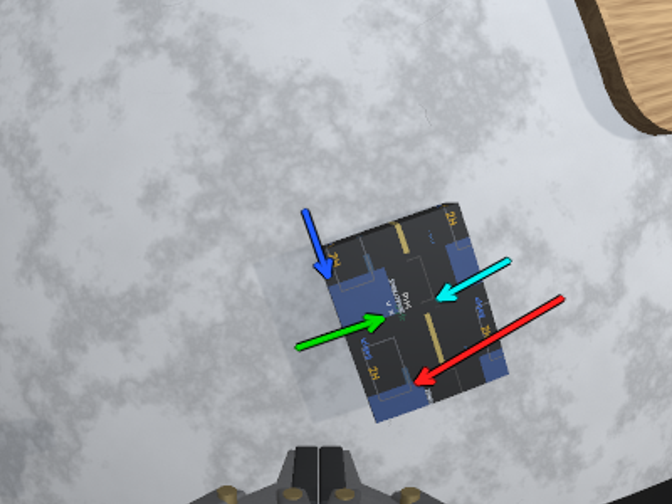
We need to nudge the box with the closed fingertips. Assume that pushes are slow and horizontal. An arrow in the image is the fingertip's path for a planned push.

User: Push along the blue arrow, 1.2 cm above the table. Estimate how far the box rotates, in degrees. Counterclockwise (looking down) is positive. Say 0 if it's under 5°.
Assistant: 14
